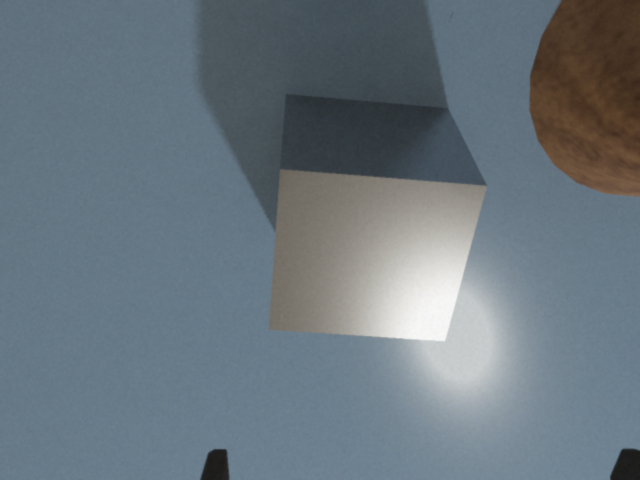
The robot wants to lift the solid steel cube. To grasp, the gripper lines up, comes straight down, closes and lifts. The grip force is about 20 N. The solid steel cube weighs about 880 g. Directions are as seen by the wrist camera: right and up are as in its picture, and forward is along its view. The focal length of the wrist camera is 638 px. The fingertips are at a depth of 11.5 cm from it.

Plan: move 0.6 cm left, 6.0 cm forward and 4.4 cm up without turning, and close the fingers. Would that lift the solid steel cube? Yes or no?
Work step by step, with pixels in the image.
Open fingertips: (236, 223) and (491, 225)
Their height above the table: 3.1 cm
Way in: clear.
The fingers overlap it by 1.8 cm from their tips.
Width at the pads: 4.8 cm
Once gripped, the pads press on it about 5° from head-on.
Weight: about 880 g
Center of mass: (362, 213), 0.1 cm horizontally from the middle of where it's gripped
The pads can hold that.
Answer: Yes

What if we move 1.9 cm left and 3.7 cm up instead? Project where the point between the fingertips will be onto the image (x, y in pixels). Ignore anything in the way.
(316, 258)

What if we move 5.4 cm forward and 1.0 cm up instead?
(390, 355)

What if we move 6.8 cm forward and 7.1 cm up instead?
(384, 132)

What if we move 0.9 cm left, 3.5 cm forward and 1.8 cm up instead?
(360, 335)

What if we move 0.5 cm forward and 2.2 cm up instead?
(418, 338)
